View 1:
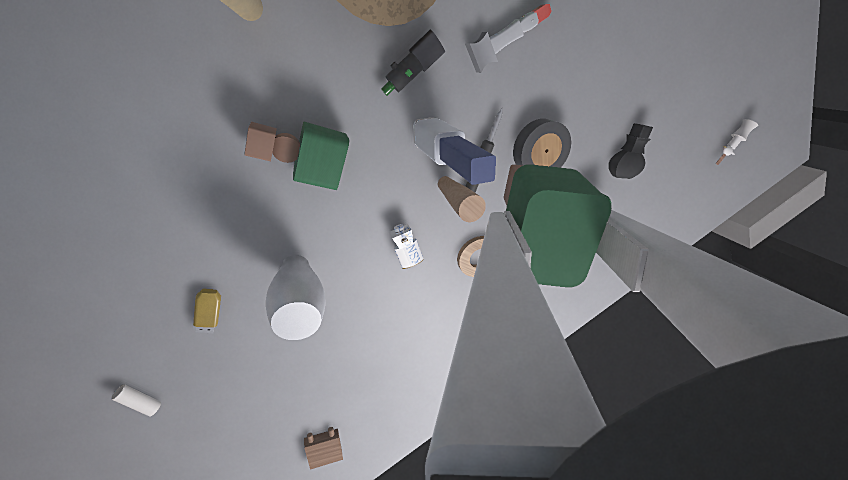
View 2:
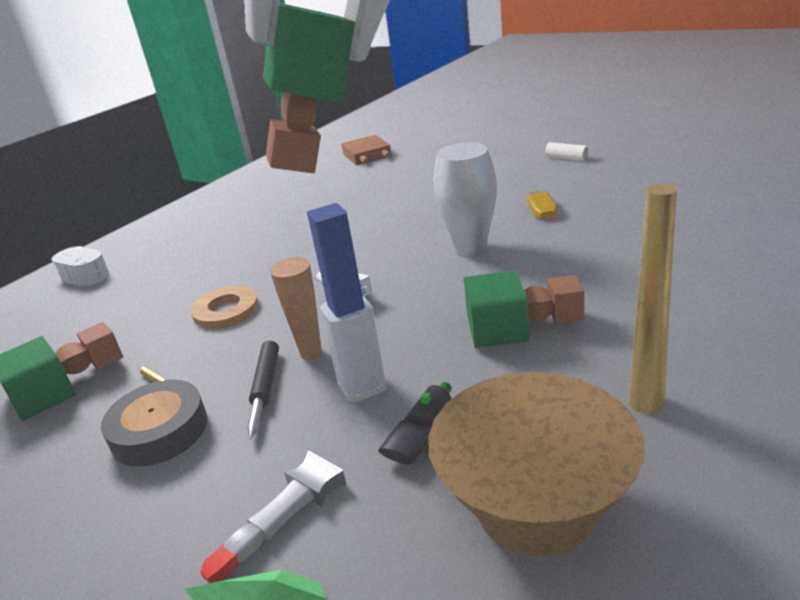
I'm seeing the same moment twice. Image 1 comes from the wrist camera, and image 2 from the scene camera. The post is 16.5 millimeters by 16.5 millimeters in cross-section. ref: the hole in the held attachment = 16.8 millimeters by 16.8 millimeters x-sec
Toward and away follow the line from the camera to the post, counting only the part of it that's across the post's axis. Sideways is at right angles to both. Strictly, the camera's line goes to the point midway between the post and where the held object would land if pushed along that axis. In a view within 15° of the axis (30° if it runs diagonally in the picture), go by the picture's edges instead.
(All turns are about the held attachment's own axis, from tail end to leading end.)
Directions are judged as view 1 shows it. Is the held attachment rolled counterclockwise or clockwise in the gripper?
clockwise

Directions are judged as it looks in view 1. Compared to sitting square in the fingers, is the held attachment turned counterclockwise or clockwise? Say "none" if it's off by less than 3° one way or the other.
clockwise

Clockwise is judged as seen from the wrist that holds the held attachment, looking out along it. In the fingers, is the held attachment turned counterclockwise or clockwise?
clockwise
